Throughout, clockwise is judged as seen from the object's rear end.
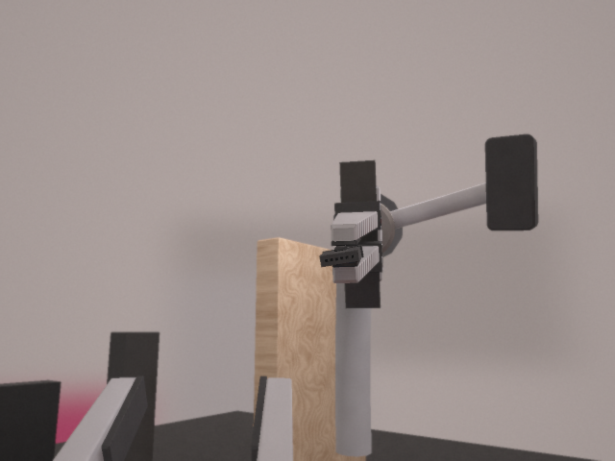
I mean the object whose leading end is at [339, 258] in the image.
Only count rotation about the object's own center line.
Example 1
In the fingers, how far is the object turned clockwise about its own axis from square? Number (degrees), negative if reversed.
7

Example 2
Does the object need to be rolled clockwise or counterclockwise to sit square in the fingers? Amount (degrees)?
counterclockwise, 7 deg
